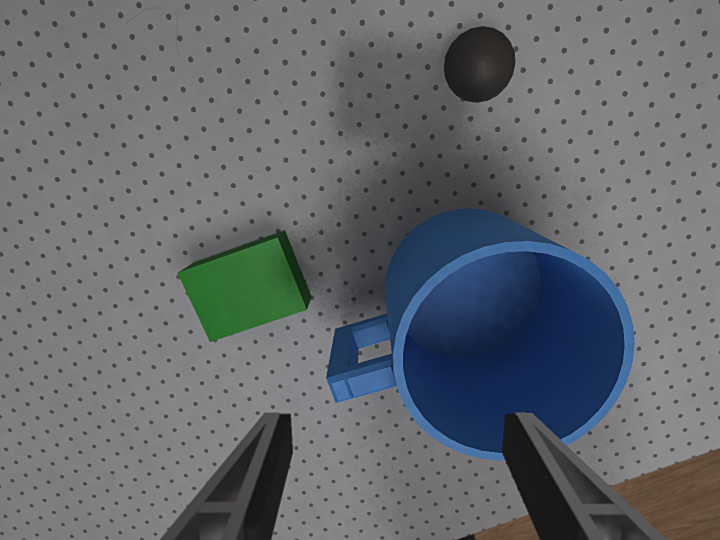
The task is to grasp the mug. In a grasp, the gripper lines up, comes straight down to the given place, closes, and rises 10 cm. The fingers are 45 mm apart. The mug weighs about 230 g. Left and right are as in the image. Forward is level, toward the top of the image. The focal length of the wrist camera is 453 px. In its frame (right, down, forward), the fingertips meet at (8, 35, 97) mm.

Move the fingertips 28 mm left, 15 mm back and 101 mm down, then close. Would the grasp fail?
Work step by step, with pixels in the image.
Open fingertips: (267, 323) and (369, 322)
Their height above the table: 50 mm
Way in: a finger hits the mug at (393, 353).
Answer: Yes.

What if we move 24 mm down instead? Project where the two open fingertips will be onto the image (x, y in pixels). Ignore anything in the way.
(307, 377) and (476, 377)

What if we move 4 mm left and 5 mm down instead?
(280, 418) and (479, 418)

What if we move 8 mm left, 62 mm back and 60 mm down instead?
(303, 479) and (422, 479)
